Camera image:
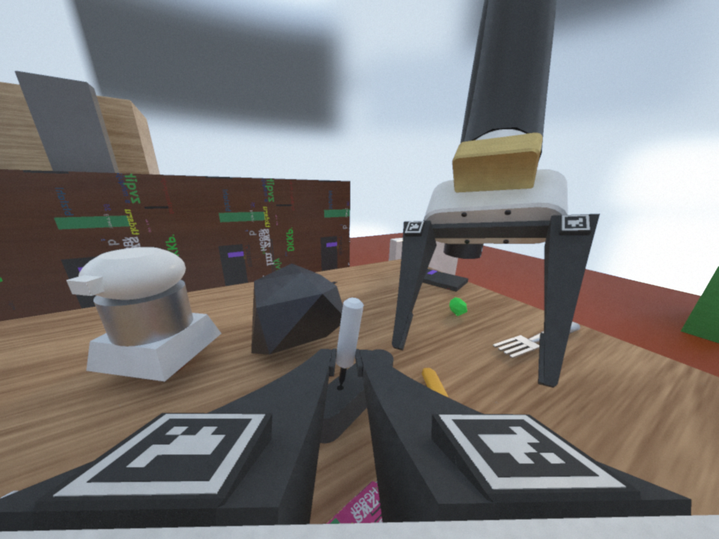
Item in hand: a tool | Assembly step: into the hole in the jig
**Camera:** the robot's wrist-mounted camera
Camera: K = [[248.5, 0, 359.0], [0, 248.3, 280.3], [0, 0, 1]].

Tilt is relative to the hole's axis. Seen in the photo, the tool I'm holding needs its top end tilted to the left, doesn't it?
Yes
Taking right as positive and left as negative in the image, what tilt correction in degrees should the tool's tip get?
7.0°
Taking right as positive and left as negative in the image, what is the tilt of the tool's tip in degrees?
-7.0°
